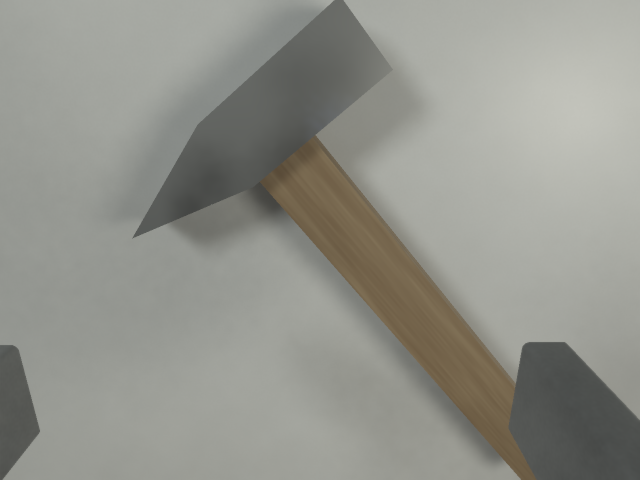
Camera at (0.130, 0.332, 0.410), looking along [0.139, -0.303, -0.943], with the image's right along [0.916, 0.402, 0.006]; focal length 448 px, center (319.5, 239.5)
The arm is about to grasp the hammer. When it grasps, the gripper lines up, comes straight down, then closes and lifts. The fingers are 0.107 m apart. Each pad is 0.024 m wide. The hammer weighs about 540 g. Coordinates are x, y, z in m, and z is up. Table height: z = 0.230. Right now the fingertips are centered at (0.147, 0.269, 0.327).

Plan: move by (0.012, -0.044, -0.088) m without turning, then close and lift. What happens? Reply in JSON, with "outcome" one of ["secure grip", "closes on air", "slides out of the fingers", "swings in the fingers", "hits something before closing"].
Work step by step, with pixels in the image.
Open fingertips: (158, 344) and (401, 343)
Their height above the table: 0.009 m
Way in: a finger hits the hammer at (427, 372).
Answer: {"outcome": "hits something before closing"}

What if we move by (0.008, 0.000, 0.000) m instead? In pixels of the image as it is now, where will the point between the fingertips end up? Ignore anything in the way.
(305, 401)

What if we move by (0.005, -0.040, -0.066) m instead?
(263, 362)

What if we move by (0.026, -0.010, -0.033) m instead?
(349, 371)
